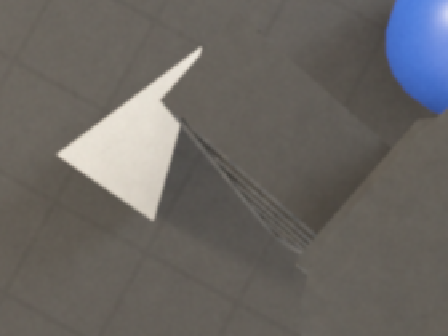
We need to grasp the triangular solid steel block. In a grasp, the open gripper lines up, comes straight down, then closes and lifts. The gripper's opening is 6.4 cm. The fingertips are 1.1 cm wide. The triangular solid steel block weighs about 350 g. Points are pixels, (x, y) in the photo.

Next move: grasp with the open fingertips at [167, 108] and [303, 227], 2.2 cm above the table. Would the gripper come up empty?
Yes
